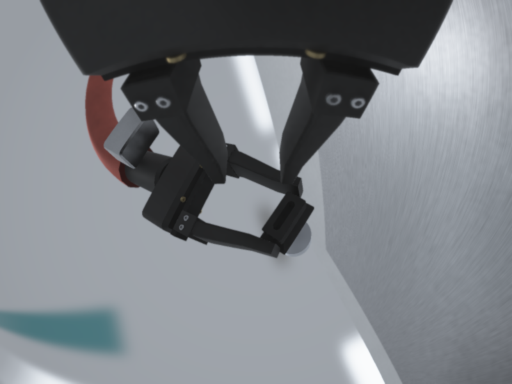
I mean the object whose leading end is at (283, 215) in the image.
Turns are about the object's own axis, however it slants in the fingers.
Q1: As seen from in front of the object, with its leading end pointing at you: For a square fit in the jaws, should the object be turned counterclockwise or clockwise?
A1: counterclockwise

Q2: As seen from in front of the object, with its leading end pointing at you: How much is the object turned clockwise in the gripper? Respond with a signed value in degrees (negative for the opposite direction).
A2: 12.0

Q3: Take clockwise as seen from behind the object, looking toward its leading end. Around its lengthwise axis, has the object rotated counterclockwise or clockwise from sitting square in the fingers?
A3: counterclockwise

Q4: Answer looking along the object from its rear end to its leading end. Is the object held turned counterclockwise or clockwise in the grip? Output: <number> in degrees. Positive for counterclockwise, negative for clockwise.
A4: 12.0
